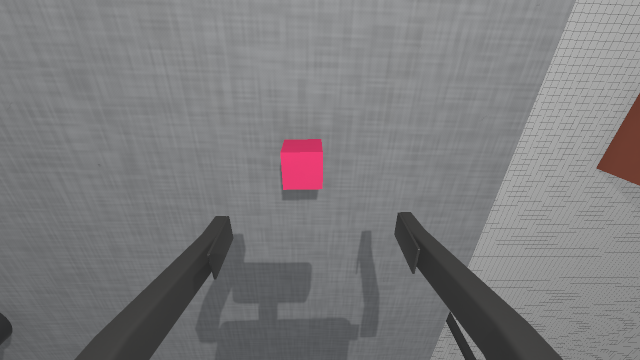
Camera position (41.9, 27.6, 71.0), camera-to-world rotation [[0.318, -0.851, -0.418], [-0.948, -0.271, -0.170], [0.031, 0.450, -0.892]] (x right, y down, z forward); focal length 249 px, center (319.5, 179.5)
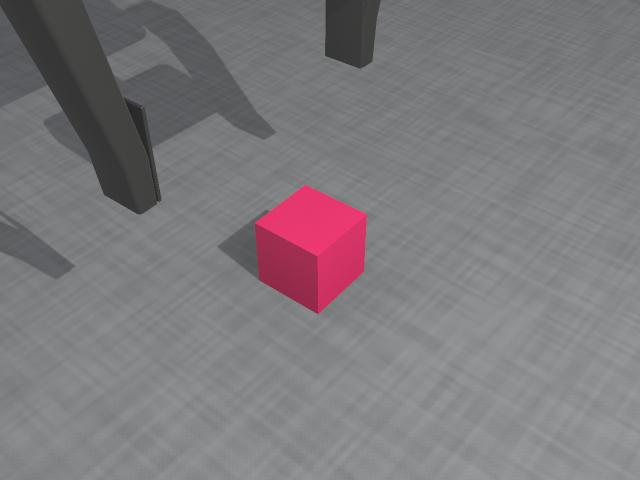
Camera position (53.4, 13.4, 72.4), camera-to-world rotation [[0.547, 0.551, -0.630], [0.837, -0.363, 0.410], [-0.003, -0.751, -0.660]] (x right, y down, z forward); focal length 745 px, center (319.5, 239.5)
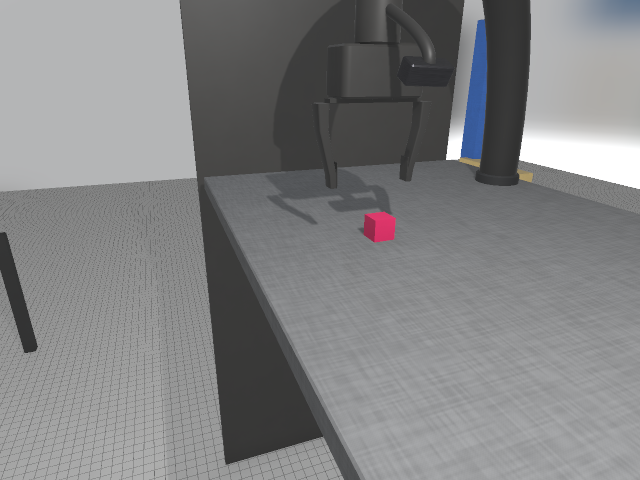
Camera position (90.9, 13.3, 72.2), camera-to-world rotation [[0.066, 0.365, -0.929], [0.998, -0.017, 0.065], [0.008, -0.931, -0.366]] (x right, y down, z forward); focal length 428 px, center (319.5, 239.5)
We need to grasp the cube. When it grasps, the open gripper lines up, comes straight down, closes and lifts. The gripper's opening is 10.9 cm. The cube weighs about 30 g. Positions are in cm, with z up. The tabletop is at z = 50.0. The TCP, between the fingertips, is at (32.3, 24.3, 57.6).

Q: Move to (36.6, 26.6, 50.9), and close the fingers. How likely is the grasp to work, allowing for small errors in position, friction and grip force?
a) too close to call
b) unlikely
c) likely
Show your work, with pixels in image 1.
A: Open fingertips: (235, 128) and (369, 126)
Their height above the table: 0.9 cm
Way in: clear.
Between the pads: nothing. They close 0.3 cm to the side of it.
Answer: b
